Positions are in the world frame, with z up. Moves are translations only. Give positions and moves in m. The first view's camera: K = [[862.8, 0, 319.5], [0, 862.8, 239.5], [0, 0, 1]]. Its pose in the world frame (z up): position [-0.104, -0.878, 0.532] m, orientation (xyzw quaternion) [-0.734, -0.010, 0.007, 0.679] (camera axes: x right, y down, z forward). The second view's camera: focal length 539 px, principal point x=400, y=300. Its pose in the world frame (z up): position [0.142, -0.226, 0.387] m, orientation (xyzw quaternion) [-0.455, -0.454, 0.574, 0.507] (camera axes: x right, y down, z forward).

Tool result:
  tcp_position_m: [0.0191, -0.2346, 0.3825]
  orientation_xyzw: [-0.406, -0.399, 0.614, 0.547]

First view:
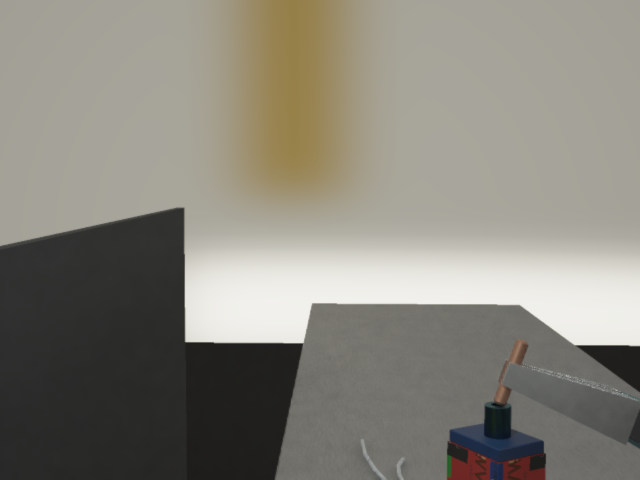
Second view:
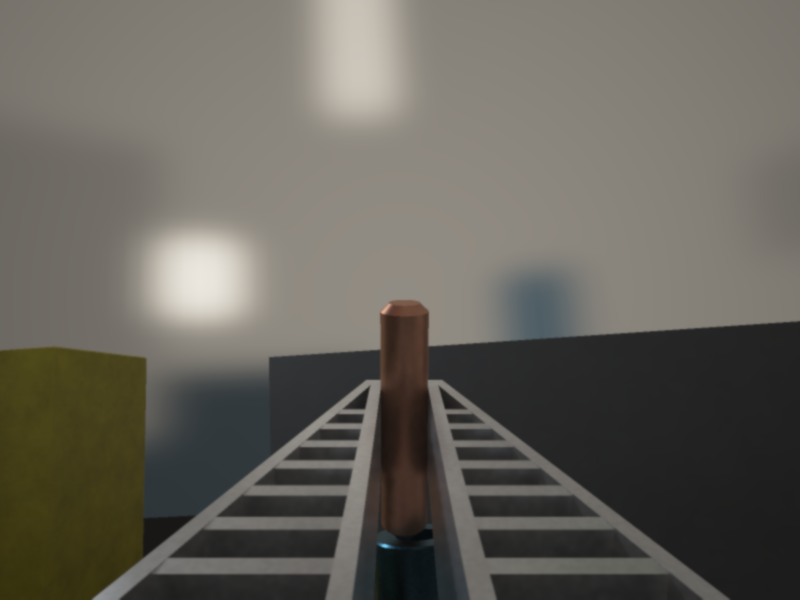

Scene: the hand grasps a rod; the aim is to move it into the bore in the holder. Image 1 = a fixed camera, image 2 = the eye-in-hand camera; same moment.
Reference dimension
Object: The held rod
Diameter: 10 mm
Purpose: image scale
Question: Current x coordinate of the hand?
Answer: 0.0191
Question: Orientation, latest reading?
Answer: [-0.406, -0.399, 0.614, 0.547]
